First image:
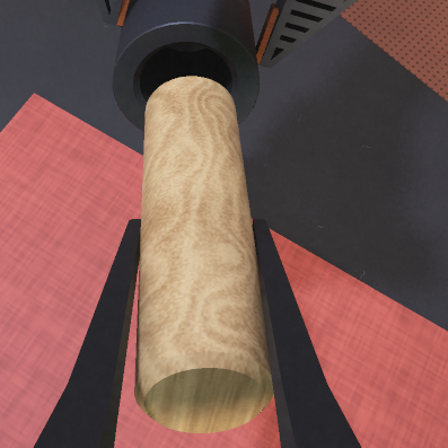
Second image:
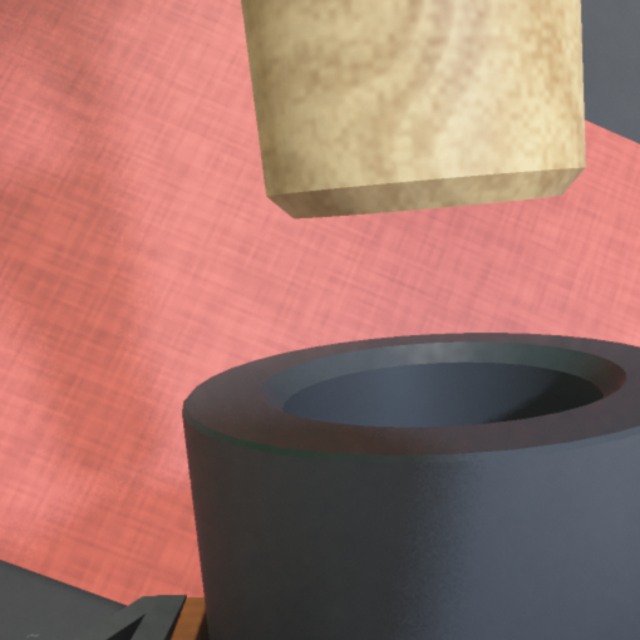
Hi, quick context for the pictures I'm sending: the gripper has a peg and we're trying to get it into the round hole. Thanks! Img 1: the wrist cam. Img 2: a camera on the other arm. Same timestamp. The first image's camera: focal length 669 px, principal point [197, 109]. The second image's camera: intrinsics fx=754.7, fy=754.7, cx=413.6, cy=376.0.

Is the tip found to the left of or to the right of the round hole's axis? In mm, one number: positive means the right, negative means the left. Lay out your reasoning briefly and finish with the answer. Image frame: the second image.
Tip at [426, 206], round hole at [440, 374]
Gap along the axis ≈ 15.8 mm
Pushed straight in, it lands at [434, 382]
Its miss has a component of 6.4 px to the left
Scale that way ≈ 10.7 px/mm
Offset = 6.4 / 10.7 = 0.6 mm
Final answer: -0.6

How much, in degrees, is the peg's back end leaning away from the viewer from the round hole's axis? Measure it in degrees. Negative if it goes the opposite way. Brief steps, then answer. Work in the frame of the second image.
If it were straight, the peg would be seen about 90° from end-on
It's seen about 89° from end-on
Its back end leans 90 - 89 = 1° toward the viewer, so its tip points away from the viewer
Final answer: -1

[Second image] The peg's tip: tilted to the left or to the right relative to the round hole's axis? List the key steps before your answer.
Tip at [426, 206]
10 mm back along its center line: [416, 84]
If it were straight, that would be at [421, 84]
The difference has a component of 4.4 px to the left
At about 11.93 px/mm, that's 4.4 / 11.93 = 0.4 mm
Its back end leans asin(0.4 / 10) = 2° that way, so its tip points to the right
Final answer: right

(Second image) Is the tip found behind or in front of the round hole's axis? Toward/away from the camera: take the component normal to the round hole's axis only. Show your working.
The second image: tip at [426, 206], round hole at [440, 374]
The first image: tip at [190, 109], round hole at [185, 87]
Let g be the gap along the axis, d the offset away from the second image's camera, and s the offset to the right in the second image
s ≈ -0.6 mm
In the second image it looks 14.7 mm out along the axis: 0.98 g + 0.22 d = 14.7
In the first image it looks 6.7 mm out along the axis: 0.57 g + 0.78 d - 0.24 s = 6.7
Solving: g = 15.7 mm, d = -3.1 mm
Final answer: in front

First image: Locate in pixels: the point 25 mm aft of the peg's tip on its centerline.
[193, 164]

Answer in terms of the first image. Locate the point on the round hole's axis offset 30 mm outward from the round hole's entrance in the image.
[184, 147]

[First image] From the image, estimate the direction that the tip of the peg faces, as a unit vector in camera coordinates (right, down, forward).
[-0.04, -0.60, 0.80]

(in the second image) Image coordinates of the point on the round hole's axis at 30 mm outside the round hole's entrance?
[426, 37]

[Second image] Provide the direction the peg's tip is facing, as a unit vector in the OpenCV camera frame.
[0.09, 0.97, 0.23]

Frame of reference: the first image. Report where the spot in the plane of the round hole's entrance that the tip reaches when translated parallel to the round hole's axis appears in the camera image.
[190, 80]

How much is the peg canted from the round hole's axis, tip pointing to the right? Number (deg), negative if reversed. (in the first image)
-2

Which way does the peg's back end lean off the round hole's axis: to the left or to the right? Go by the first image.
right
